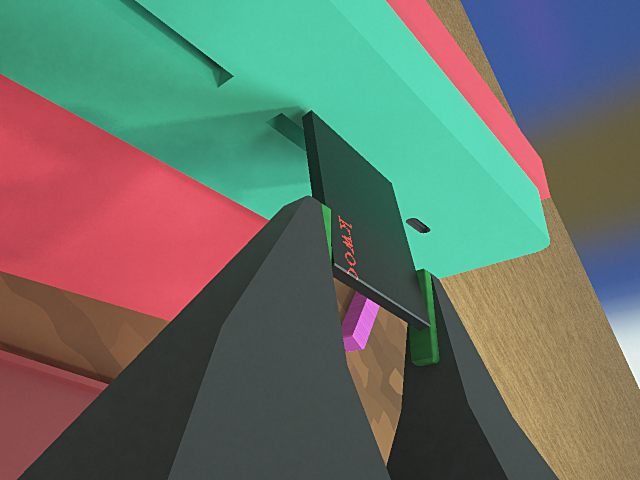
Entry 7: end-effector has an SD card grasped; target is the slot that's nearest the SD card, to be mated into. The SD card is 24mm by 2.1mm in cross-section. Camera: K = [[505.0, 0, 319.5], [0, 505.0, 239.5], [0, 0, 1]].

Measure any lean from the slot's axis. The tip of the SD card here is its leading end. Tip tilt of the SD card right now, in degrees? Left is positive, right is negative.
+6.5°
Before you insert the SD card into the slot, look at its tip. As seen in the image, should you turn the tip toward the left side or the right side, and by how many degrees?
The right side, 6.5 degrees
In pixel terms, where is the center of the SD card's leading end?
(350, 152)
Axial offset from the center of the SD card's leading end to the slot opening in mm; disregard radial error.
3 mm
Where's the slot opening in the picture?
(321, 153)
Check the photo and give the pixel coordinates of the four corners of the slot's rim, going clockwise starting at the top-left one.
(265, 122), (281, 112), (368, 179), (353, 186)
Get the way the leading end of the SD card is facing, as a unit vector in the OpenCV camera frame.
[-0.10, -0.77, 0.63]
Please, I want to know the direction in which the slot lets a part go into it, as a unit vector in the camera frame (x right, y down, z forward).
[0.00, -0.89, 0.46]
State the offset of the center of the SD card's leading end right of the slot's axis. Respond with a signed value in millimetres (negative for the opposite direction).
5
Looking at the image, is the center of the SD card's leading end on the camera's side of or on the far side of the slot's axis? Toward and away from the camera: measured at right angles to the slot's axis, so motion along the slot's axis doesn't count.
Camera's side
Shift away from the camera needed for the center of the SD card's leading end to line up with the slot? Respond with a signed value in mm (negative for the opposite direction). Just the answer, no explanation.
4
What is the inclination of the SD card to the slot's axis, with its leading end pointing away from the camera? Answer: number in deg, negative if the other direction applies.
11.7
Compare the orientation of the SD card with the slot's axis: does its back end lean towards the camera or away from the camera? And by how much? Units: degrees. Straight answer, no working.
11.7° towards
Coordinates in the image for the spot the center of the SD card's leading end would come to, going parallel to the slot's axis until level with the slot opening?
(349, 140)
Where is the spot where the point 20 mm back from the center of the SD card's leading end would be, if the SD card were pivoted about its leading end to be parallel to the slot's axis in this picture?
(353, 251)
